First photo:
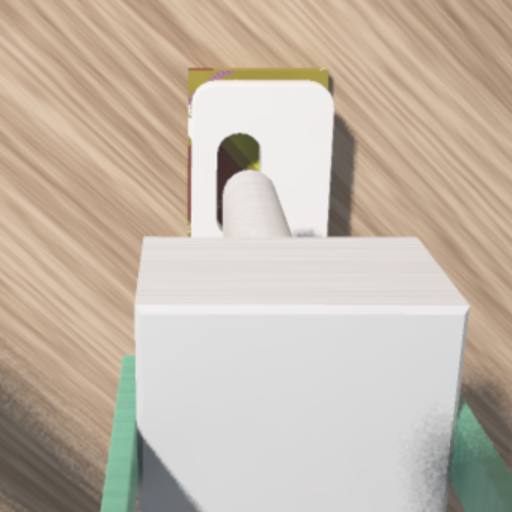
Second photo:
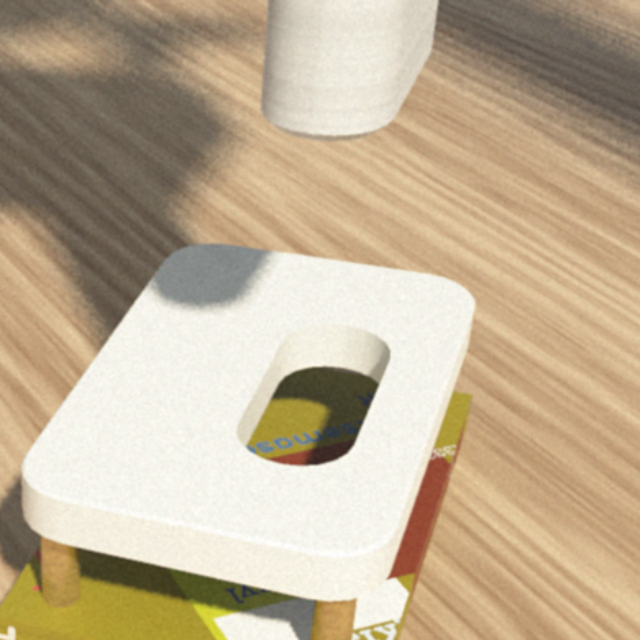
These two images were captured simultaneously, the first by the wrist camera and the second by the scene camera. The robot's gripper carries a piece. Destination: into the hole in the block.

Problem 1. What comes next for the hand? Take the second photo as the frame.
It's lined up and straight, so push it straight in.
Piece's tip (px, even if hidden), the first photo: [248, 231]
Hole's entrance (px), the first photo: [238, 186]
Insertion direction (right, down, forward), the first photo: [0.01, -0.28, 0.96]
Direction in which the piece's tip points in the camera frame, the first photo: [0.01, -0.28, 0.96]
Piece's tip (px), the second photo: [348, 86]
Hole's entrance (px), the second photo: [316, 390]
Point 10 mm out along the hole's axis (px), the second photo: [323, 323]
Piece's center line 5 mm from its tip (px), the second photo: [352, 43]
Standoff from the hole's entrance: 41.5 mm
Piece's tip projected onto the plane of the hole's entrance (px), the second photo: [316, 390]
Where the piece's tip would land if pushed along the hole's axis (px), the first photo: [238, 186]
